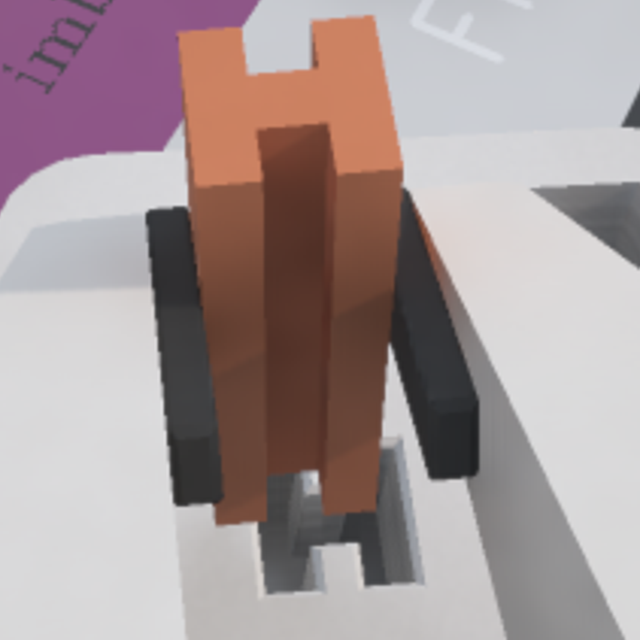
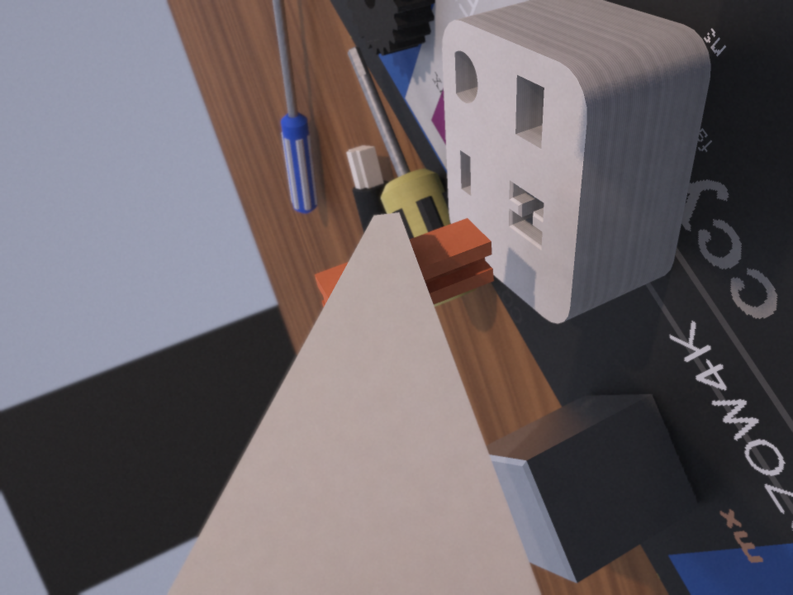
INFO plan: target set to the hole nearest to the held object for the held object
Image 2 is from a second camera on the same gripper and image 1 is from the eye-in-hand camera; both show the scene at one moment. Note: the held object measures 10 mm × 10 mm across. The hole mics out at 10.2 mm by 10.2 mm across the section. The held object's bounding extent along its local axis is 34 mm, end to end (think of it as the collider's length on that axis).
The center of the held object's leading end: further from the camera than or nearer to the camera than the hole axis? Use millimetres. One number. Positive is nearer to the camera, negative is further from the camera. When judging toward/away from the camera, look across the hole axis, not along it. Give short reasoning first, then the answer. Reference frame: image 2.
Image 2: leading end at (480, 249), hole at (525, 215)
Image 1: leading end at (286, 449), hole at (332, 515)
Let g be the gap along the axis, d the offset away from image 2's camera, and s the offset downward in image 2
s ≈ 3.2 mm
In image 2 it looks 10.8 mm out along the axis: 0.85 g + 0.52 d - 0.01 s = 10.8
In image 1 it looks -3.8 mm across the axis (right is positive): -0.85 d - 0.53 s = -3.8
Solving: g = 11.2 mm, d = 2.5 mm
Answer: -2.5
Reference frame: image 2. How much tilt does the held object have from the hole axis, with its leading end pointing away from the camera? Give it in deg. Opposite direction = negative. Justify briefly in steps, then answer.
If it were straight, the held object would be seen about 63° from end-on
It's seen about 69° from end-on
Its rear end leans 69 - 63 = 6° further from the camera, so its leading end points nearer to the camera
Answer: -6
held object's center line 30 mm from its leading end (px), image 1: (287, 146)
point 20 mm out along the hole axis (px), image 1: (363, 380)
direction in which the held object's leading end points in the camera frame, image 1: [0.01, 0.56, 0.83]
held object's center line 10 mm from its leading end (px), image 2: (436, 266)
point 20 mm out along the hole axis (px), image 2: (443, 247)
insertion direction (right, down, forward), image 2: [0.87, -0.35, 0.33]
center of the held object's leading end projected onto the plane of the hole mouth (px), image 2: (524, 231)
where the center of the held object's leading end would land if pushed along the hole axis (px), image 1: (273, 520)
